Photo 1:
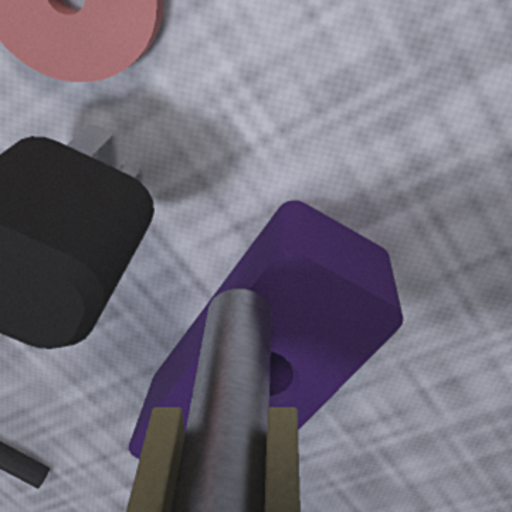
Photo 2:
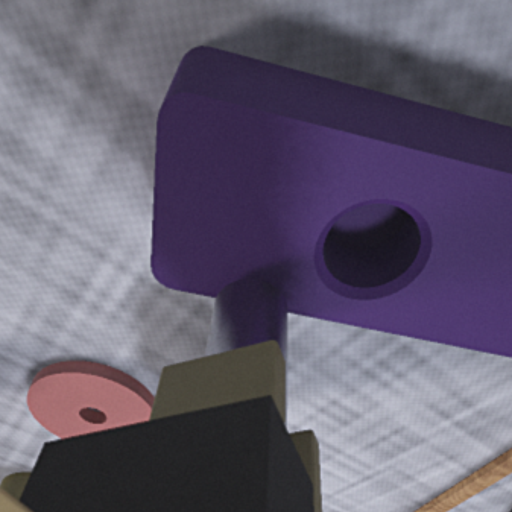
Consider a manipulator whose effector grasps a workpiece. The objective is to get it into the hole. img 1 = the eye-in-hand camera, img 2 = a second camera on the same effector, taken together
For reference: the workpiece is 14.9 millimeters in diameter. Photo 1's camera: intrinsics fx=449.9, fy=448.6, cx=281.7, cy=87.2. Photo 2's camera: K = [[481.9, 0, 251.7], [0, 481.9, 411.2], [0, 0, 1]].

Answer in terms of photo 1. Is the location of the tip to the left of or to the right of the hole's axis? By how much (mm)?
Left, 7.2 mm
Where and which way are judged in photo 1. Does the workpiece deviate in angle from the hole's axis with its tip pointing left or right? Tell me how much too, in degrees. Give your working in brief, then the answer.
Tip at (240,313)
30 mm back along its center line: (224,457)
If it were straight, that would be at (213,453)
The difference has a component of 12.2 px right
At about 5.79 px/mm, that's 12.2 / 5.79 = 2.1 mm
Its back end leans asin(2.1 / 30) = 4° that way, so its tip points left
Answer: Left, 4°
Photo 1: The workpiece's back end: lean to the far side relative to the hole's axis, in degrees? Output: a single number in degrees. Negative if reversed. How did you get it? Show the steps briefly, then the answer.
Tip at (240,313)
30 mm back along its center line: (224,457)
If it were straight, that would be at (213,453)
The difference has a component of 2.2 px to the far side
At about 3.77 px/mm, that's 2.2 / 3.77 = 0.6 mm
Its back end leans asin(0.6 / 30) = 1° that way, so its tip points to the near side
Answer: +1
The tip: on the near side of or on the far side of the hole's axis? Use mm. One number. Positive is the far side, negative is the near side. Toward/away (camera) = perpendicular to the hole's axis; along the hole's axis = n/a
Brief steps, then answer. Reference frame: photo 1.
Photo 1: tip at (240,313), hole at (259,379)
Photo 2: tip at (250,311), hole at (371,254)
Let g be the gap along the axis, d the offset away from photo 1's camera, and s the offset to the right in photo 1
s ≈ -7.2 mm
In photo 1 it looks -12.4 mm out along the axis: 0.8 g + 0.6 d + 0.02 s = -12.4
In photo 2 it looks -24.6 mm across the axis (right is positive): 0.99 d + 0.11 s = -24.6
Solving: g = 2.7 mm, d = -24.0 mm
Answer: -24.0
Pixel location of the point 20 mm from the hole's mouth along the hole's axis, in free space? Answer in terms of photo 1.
(249,466)
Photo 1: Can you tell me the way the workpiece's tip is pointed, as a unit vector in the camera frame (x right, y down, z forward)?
[0.00, -0.37, 0.93]
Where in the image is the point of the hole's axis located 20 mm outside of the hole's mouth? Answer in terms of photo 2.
(383,329)
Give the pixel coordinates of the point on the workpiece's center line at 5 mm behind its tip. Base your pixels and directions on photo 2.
(249,326)
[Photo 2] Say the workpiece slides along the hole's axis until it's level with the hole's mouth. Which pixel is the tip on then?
(251,302)
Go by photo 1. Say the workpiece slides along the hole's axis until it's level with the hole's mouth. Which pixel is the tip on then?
(241,304)
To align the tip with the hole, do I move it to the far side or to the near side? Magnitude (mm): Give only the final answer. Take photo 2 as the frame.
Near side, 9.7 mm
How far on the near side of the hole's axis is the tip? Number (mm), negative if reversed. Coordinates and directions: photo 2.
-9.7
